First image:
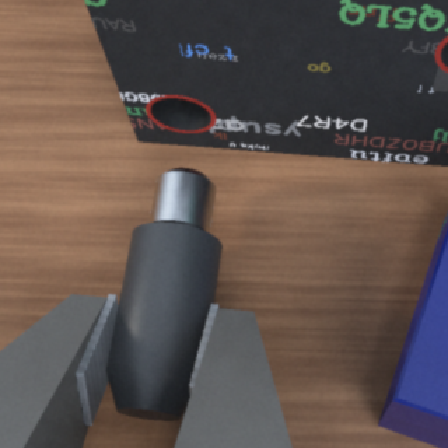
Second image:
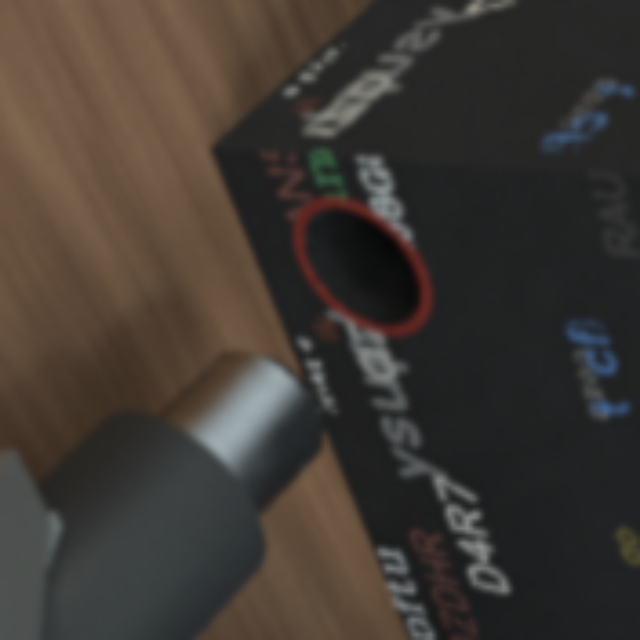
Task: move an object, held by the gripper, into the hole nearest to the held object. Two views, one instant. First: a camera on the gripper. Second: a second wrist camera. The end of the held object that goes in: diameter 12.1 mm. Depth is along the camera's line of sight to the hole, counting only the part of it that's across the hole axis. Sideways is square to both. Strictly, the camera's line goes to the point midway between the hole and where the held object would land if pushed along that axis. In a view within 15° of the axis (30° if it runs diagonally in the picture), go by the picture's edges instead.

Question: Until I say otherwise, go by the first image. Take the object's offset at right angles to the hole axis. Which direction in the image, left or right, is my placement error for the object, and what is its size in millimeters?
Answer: Right, 3 mm

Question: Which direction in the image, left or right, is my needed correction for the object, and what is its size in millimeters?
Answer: Left, 3 mm
